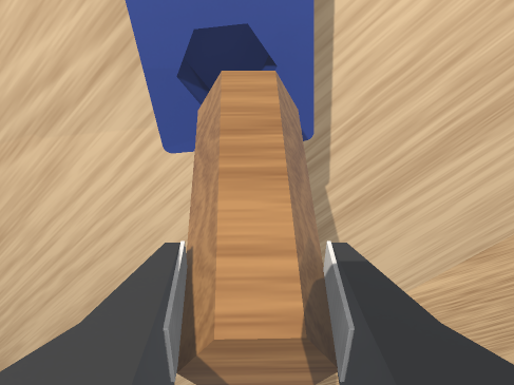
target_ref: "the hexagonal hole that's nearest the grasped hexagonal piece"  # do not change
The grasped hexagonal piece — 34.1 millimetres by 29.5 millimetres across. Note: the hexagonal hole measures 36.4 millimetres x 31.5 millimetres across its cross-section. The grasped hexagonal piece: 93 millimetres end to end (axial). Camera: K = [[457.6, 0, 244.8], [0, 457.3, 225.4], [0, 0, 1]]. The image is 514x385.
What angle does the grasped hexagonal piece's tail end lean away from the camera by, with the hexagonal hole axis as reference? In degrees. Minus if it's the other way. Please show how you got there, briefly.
Leading end at x=248, y=110
50 mm back along its center line: x=252, y=219
If it were straight, that would be at x=252, y=202
The difference has a component of 18.2 px farther from the camera
At about 2.9 px/mm, that's 18.2 / 2.9 = 6.3 mm
Its tail end leans asin(6.3 / 50) = 7° that way, so its leading end points closer to the camera
Answer: 7
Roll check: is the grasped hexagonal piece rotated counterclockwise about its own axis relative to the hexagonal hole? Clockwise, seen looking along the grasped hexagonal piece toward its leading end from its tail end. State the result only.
No
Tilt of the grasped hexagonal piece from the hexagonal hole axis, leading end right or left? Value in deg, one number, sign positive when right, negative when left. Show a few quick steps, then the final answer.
Leading end at x=248, y=110
50 mm back along its center line: x=252, y=219
If it were straight, that would be at x=252, y=202
The difference has a component of 0.6 px right
At about 3.78 px/mm, that's 0.6 / 3.78 = 0.2 mm
Its tail end leans asin(0.2 / 50) = 0° that way
Answer: 0
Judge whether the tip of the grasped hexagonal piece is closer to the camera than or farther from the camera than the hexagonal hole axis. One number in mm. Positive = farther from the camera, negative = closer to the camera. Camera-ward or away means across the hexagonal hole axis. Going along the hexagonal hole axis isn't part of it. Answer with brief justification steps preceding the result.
Leading end at x=248, y=110, hexagonal hole at x=226, y=71
Gap along the axis ≈ 16.9 mm
Pushed straight in, it lands at x=247, y=88
Its miss has a component of 16.6 px farther from the camera
Scale that way ≈ 2.63 px/mm
Offset = 16.6 / 2.63 = 6.3 mm
Answer: 6.3
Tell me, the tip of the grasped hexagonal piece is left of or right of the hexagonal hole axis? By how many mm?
7.4 mm right
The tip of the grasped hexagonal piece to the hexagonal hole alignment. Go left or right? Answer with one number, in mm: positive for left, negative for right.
7.4
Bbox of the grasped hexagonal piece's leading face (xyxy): [200, 70, 295, 144]
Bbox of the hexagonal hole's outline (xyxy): [178, 24, 274, 113]
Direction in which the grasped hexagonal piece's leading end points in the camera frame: [-0.02, -0.76, 0.65]
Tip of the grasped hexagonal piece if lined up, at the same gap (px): x=225, y=92
